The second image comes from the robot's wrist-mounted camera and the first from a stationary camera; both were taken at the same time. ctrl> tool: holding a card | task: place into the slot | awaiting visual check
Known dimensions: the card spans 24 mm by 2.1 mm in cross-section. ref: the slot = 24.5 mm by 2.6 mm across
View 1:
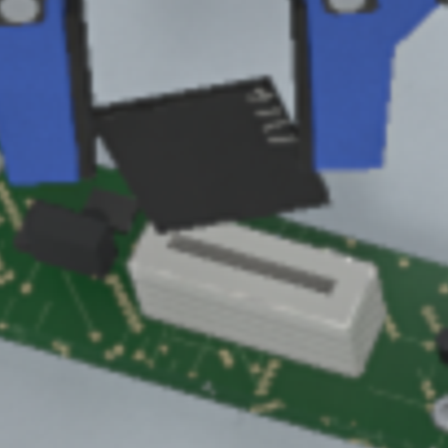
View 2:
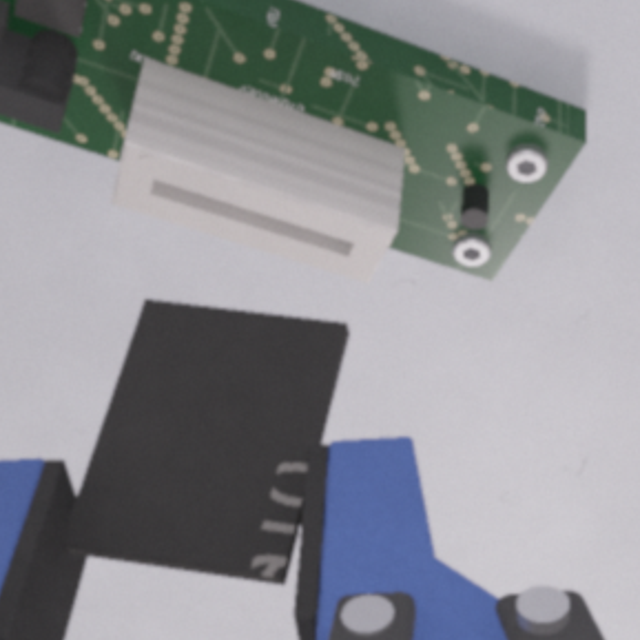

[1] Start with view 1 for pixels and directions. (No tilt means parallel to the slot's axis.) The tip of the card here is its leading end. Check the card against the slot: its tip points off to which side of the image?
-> Right

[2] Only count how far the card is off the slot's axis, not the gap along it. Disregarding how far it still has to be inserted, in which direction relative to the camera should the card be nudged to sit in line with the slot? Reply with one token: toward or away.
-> away

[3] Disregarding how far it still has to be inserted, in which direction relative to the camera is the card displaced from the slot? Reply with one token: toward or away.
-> toward

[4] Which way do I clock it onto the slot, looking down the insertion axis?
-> Clockwise
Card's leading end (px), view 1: (244, 214)
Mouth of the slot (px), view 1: (251, 263)
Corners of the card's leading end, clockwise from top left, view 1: (157, 222), (330, 192), (331, 206), (158, 236)
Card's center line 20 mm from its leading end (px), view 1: (203, 142)
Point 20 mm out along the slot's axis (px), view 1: (231, 185)
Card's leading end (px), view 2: (247, 315)
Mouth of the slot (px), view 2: (254, 219)
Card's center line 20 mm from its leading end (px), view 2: (202, 466)
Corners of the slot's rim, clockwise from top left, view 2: (153, 179), (354, 243), (348, 256), (149, 193)
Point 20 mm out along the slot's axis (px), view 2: (231, 353)
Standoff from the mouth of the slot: 13.8 mm
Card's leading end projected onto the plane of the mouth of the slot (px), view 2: (262, 224)
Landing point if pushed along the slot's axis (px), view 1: (257, 268)

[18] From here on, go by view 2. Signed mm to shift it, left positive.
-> 1.0 mm

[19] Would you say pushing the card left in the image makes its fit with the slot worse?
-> No
